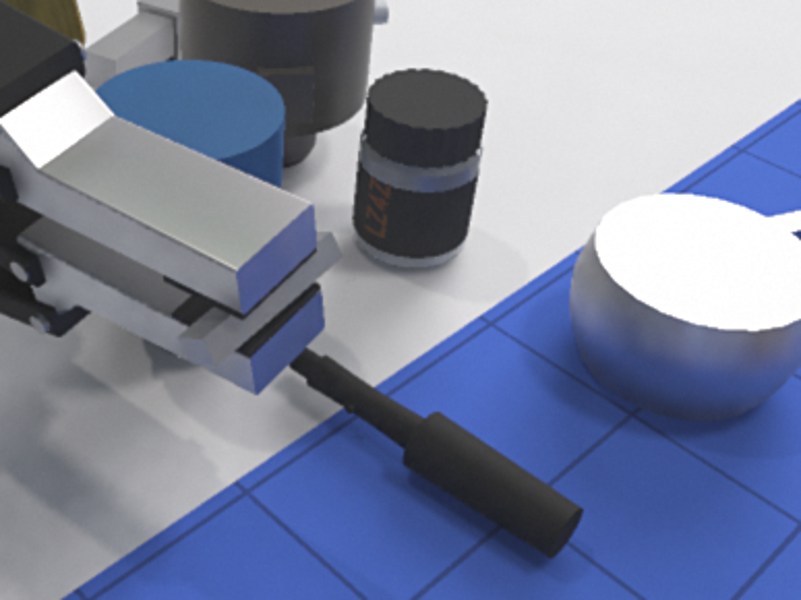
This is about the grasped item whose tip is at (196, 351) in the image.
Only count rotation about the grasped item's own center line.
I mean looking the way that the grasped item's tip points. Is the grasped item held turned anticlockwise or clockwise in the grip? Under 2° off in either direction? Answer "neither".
clockwise

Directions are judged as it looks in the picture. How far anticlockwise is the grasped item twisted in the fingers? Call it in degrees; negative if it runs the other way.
28

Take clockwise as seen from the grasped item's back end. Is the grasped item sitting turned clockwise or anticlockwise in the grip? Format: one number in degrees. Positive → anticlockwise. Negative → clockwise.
-28

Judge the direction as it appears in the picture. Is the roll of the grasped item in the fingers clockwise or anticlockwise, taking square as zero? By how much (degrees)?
anticlockwise, 28°
